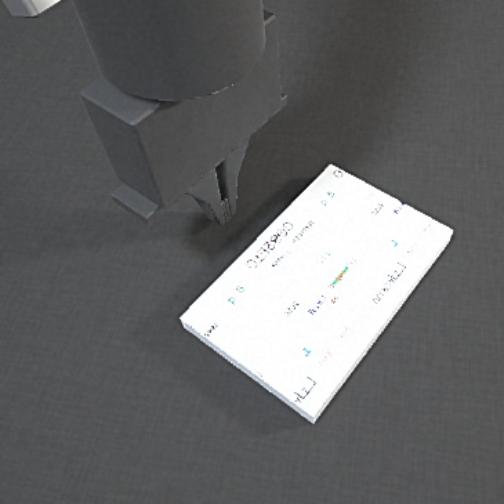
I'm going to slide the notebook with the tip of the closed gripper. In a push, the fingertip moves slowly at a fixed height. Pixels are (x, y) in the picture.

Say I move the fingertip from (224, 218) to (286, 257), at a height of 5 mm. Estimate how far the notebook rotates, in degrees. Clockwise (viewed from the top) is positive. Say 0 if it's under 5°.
0
